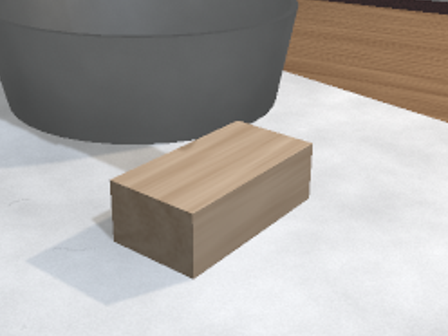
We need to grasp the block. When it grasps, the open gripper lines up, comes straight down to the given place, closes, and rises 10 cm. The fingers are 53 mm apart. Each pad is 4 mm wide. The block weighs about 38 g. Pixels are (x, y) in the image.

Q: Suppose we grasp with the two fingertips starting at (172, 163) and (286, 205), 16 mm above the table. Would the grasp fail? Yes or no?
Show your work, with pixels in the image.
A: Way in: clear.
The fingers overlap it by 8 mm from their tips.
Width at the pads: 36 mm
Once gripped, the pads press on it head-on.
Weight: about 38 g
Center of mass: (218, 190), 1 mm horizontally from the middle of where it's gripped
The pads can hold that.
Answer: No
